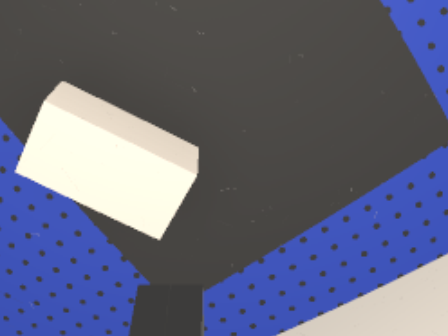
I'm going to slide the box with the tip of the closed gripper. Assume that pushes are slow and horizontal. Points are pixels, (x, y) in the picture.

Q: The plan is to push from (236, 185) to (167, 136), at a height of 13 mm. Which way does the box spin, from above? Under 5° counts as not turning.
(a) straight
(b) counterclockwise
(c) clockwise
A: b
